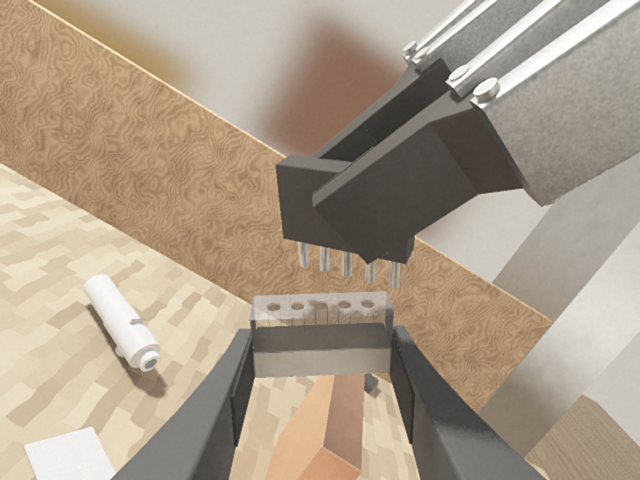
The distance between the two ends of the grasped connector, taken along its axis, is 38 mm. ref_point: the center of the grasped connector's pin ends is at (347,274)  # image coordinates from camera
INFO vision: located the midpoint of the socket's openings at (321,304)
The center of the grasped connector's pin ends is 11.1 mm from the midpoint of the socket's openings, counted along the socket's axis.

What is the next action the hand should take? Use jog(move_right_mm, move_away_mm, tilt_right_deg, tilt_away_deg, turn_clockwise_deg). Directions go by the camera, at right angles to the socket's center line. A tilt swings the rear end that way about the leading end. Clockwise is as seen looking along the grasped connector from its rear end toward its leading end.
jog(-8.6, -1.2, 2, 8, -28)

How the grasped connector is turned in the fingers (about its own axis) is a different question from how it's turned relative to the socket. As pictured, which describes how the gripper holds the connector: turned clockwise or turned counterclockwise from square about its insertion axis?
It's held turned clockwise from square.

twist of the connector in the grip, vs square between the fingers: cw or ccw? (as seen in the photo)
cw

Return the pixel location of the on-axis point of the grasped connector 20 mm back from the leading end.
(346,221)

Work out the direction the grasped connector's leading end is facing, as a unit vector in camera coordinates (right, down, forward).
[0.05, 0.86, 0.52]

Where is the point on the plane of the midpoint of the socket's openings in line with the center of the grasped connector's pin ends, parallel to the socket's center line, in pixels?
(346,303)
